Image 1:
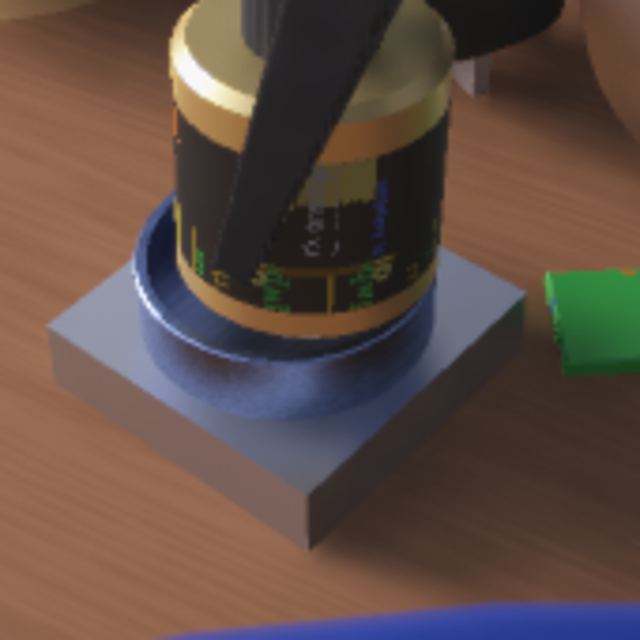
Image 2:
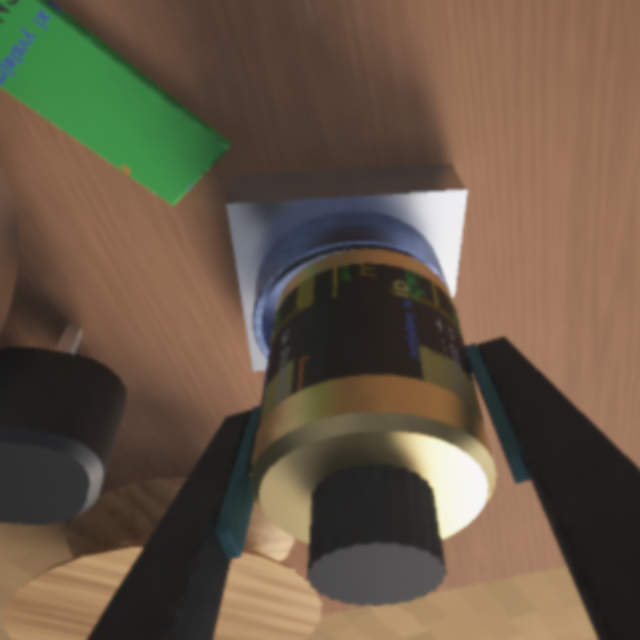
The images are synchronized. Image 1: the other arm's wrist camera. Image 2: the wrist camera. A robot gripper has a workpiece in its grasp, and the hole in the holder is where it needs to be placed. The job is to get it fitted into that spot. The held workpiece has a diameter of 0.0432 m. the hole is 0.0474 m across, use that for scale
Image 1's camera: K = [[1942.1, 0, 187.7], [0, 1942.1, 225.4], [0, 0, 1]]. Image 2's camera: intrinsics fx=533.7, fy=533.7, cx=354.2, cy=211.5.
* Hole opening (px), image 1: (284, 252)
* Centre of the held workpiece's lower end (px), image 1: (307, 260)
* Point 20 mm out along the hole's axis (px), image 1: (281, 163)
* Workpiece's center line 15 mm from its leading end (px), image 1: (308, 188)
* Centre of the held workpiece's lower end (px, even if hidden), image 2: (365, 314)
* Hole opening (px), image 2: (354, 324)
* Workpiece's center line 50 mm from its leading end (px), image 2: (374, 531)
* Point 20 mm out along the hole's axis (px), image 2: (363, 387)
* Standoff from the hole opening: 4.0 mm
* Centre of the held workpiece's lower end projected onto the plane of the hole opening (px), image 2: (363, 303)
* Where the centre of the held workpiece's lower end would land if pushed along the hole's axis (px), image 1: (307, 277)
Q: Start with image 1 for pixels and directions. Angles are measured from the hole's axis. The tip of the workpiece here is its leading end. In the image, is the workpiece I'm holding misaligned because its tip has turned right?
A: No
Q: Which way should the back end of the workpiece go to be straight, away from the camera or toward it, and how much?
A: Toward the camera, 4 degrees.
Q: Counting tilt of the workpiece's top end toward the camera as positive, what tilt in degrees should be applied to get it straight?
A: 4°
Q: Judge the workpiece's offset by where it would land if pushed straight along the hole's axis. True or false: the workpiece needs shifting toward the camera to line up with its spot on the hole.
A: False
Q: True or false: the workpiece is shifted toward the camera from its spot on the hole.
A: True
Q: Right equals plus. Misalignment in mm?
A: 3.8 mm
